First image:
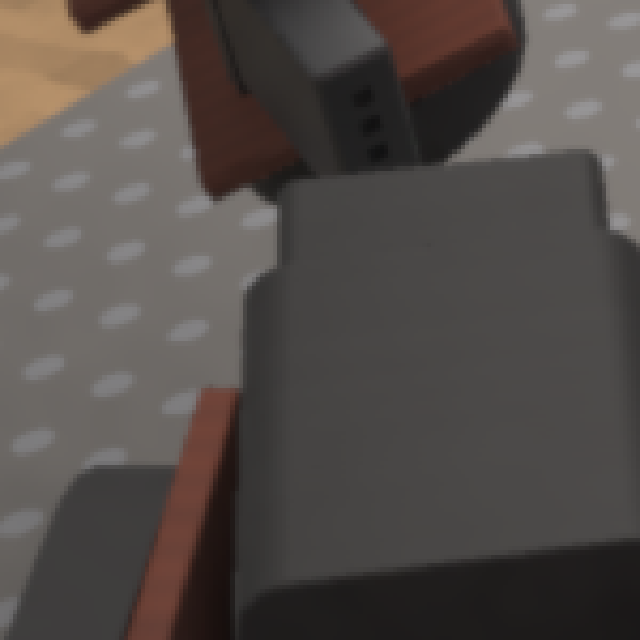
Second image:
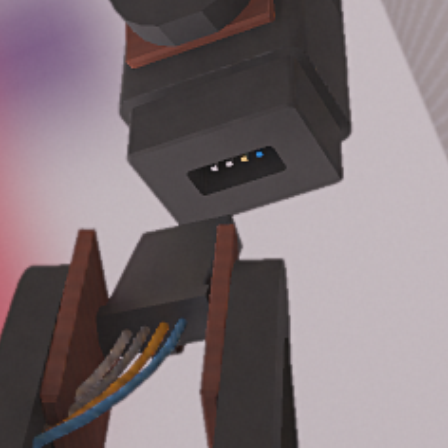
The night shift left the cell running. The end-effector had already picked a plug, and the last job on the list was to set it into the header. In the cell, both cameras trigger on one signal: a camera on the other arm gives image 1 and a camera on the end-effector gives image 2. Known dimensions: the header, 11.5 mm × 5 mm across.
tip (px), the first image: (374, 139)
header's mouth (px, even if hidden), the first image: (461, 327)
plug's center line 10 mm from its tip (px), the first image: (297, 45)
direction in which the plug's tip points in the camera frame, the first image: [0.57, 0.49, -0.66]
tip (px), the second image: (192, 239)
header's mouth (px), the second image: (236, 171)
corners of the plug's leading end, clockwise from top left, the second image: (141, 232), (232, 212), (244, 247), (153, 266)
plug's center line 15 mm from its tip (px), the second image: (160, 314)
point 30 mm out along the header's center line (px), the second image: (234, 393)
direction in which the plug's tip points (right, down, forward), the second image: [0.10, -0.33, 0.94]
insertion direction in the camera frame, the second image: [-0.06, -0.66, 0.75]
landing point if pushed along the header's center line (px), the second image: (195, 161)
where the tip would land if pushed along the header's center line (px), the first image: (379, 283)

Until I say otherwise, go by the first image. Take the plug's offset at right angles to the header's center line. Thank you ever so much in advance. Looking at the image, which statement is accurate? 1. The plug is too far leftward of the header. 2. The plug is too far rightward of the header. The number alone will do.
1

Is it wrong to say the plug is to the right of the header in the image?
Yes

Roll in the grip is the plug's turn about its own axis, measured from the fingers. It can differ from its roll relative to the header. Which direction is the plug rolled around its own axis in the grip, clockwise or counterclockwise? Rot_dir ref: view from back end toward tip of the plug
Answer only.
counterclockwise

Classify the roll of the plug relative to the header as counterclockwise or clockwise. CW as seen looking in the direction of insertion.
clockwise

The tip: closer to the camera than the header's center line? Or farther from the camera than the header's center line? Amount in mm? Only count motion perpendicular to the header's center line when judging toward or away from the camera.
closer, 3 mm

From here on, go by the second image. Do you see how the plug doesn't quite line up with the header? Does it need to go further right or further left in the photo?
It needs to go further right.

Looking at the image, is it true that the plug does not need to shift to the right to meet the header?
No
